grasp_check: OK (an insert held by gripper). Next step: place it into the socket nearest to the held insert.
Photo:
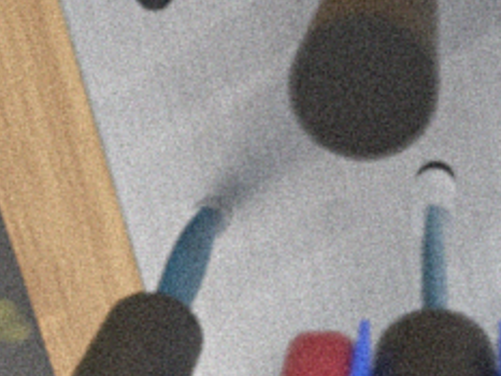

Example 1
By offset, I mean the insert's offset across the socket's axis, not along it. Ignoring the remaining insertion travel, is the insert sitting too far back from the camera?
No.
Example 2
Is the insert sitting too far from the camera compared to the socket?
No
